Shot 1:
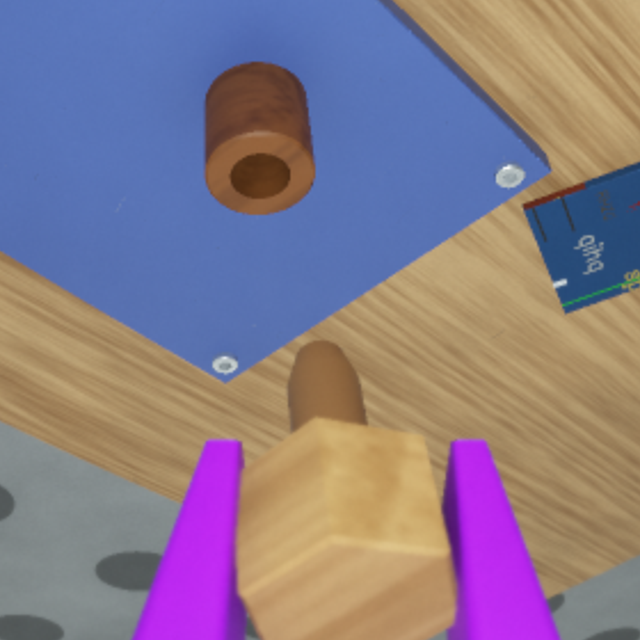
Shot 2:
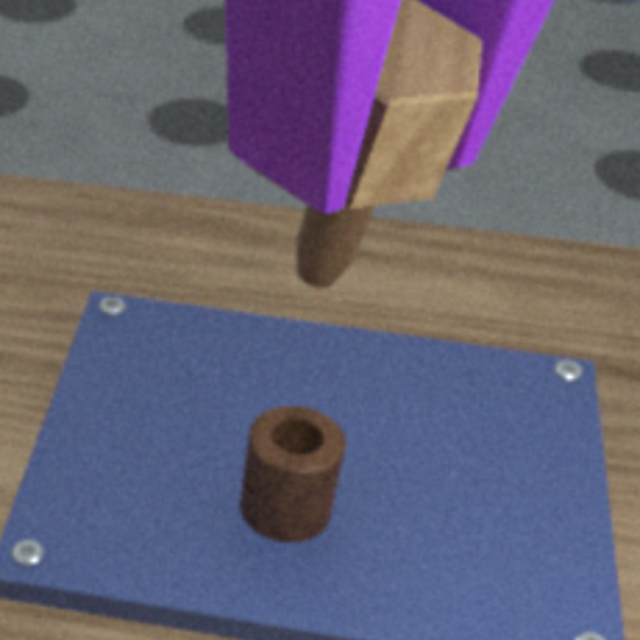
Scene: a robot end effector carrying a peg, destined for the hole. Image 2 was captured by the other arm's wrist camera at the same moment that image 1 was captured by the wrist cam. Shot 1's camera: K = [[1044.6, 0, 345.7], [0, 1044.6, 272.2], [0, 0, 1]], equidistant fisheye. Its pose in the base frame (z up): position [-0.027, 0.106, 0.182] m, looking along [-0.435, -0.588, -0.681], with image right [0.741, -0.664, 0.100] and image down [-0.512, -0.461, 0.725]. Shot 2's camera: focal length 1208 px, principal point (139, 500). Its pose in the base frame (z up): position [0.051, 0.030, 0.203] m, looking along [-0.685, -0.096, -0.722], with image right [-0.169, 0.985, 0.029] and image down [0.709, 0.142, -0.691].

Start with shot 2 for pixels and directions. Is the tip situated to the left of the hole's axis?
Yes
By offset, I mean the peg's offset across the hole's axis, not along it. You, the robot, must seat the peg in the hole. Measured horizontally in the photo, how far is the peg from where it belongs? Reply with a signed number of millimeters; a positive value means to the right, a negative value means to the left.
-1 mm
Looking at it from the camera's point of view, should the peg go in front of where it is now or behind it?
behind
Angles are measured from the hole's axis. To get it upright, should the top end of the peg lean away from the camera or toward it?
away
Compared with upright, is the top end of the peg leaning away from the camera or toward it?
toward
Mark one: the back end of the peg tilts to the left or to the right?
right
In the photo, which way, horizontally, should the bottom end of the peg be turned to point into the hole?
Right
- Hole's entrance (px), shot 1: (260, 176)
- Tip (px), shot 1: (319, 358)
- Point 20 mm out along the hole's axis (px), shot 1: (267, 281)
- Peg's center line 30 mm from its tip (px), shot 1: (348, 565)
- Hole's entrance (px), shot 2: (297, 436)
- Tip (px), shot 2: (316, 273)
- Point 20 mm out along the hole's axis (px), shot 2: (314, 337)
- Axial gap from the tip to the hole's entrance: 35 mm
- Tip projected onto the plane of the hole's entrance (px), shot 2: (286, 461)
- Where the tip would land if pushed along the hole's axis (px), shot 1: (298, 157)
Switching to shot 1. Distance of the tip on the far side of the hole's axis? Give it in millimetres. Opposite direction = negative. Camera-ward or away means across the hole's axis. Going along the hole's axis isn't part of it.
-3
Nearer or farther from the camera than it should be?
nearer
